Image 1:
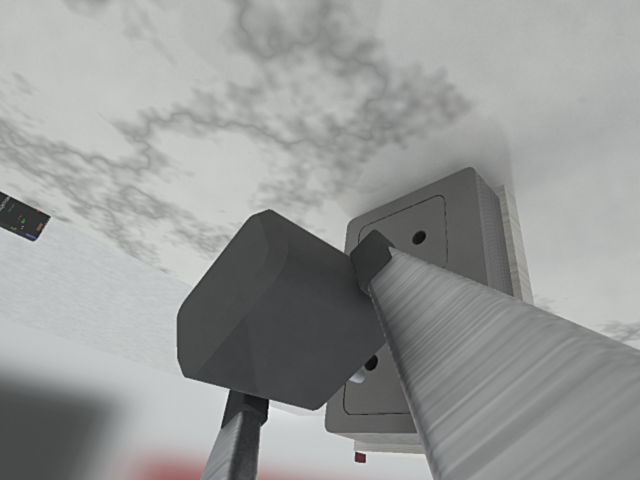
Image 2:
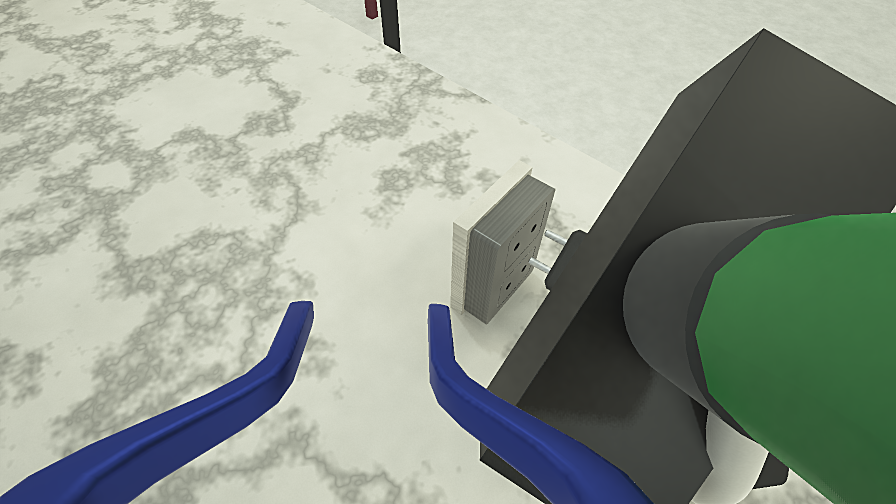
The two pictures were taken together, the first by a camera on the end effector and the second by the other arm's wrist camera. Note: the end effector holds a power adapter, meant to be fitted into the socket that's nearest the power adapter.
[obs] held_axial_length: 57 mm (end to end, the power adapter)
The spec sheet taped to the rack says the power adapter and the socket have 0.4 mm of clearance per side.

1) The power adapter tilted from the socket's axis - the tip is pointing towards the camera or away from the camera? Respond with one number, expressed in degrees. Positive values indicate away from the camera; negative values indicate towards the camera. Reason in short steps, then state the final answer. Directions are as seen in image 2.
If it were straight, the power adapter would be seen about 77° from end-on
It's seen about 76° from end-on
Its back end leans 77 - 76 = 1° towards the camera, so its tip points away from the camera
Answer: 1
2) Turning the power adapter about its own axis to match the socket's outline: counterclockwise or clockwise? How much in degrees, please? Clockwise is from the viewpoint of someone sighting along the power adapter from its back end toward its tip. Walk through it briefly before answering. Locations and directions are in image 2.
Across its tip, its midline runs from [528, 263] to [547, 229]
Matched to the socket, that would run from [527, 258] to [547, 234]
So it's rolled about 34° counterclockwise
Answer: clockwise, 34 deg
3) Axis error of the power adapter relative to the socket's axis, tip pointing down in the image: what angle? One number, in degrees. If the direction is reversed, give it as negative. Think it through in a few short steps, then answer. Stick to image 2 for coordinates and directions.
Tip at [537, 246]
10 mm back along its center line: [552, 254]
If it were straight, that would be at [552, 254]
The difference has a component of 0.7 px up in the image
At about 1.71 px/mm, that's 0.7 / 1.71 = 0.4 mm
Its back end leans asin(0.4 / 10) = 2° that way, so its tip points down in the image
Answer: 2
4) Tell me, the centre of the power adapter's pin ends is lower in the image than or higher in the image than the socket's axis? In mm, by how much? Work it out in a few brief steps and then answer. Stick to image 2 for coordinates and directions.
Tip at [537, 246], socket at [525, 237]
Gap along the axis ≈ 10.2 mm
Pushed straight in, it lands at [523, 237]
Its miss has a component of 1.4 px down in the image
Scale that way ≈ 1.65 px/mm
Offset = 1.4 / 1.65 = 0.8 mm
Answer: lower, 0.8 mm
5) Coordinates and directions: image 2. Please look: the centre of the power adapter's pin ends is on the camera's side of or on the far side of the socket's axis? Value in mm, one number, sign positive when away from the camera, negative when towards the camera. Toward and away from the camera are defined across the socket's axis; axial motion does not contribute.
-3.6
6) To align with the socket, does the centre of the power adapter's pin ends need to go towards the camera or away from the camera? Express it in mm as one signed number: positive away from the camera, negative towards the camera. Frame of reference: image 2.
3.6
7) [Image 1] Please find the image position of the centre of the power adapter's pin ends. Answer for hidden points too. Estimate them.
[381, 355]
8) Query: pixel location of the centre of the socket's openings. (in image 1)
[394, 359]
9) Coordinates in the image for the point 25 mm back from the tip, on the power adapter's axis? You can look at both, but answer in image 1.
[321, 330]
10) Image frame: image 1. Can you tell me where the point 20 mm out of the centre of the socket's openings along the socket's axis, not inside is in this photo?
[353, 338]
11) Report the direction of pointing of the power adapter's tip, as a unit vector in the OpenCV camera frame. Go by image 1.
[0.72, 0.43, 0.55]
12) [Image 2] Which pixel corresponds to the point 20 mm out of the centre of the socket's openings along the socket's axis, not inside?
[553, 253]
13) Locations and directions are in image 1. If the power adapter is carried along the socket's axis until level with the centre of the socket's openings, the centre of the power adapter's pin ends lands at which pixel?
[401, 365]
